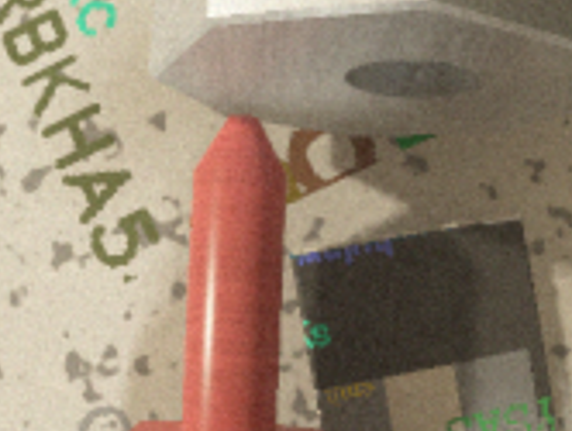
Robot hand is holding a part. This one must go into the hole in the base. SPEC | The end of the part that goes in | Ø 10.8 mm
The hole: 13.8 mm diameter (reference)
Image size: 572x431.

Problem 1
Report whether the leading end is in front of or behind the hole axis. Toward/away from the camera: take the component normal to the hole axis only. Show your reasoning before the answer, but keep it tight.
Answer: Leading end at (243, 118), hole at (412, 80)
Gap along the axis ≈ 1.5 mm
Pushed straight in, it lands at (244, 106)
Its miss has a component of 32.8 px away from the viewer
Scale that way ≈ 2.41 px/mm
Offset = 32.8 / 2.41 = 13.6 mm
=> Behind

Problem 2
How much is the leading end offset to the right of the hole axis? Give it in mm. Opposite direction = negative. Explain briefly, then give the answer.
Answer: Leading end at (243, 118), hole at (412, 80)
Gap along the axis ≈ 1.5 mm
Pushed straight in, it lands at (244, 106)
Its miss has a component of 166.9 px to the left
Scale that way ≈ 9.26 px/mm
Offset = 166.9 / 9.26 = 18.0 mm
=> -18.0
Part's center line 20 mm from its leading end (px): (234, 291)
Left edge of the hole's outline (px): (344, 76)
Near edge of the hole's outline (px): (421, 60)
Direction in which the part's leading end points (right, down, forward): [0.04, -1.00, 0.06]
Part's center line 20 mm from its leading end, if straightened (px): (234, 291)
